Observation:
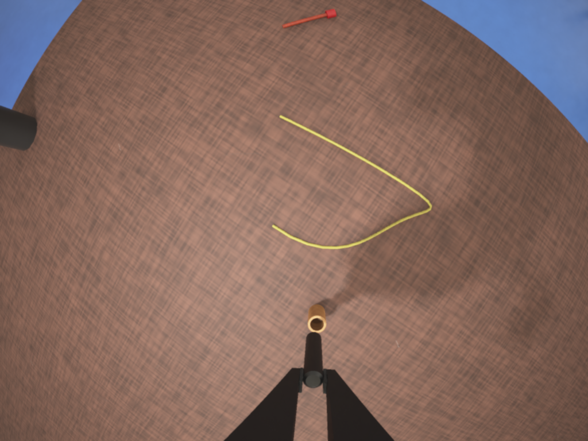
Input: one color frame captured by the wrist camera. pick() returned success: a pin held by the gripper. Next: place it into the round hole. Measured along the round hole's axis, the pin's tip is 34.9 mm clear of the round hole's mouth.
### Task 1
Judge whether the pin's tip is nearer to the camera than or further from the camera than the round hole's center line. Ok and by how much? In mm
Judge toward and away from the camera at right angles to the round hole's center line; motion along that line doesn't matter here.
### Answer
1 mm nearer

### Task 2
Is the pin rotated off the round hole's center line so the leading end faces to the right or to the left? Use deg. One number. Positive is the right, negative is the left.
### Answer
0
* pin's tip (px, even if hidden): [313, 338]
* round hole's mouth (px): [316, 324]
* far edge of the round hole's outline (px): [317, 330]
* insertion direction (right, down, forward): [0.07, 0.01, 1.00]
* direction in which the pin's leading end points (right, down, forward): [0.07, 0.01, 1.00]
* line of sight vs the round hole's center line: 19°
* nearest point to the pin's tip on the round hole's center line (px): [317, 339]
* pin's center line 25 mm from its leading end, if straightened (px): [313, 351]
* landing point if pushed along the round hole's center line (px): [313, 323]
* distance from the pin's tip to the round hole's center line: 3 mm
